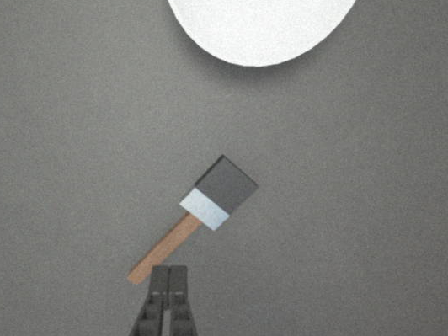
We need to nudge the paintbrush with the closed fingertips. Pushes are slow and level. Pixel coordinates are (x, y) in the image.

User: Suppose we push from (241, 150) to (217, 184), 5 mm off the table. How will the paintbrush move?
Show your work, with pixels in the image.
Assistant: In the image, it goes mostly down.
The center of mass is at (194, 216).
The push's line passes through the center of mass.
Pushing down, through the center of mass, slides it with almost no turn.
Answer: It slides along with almost no turn.
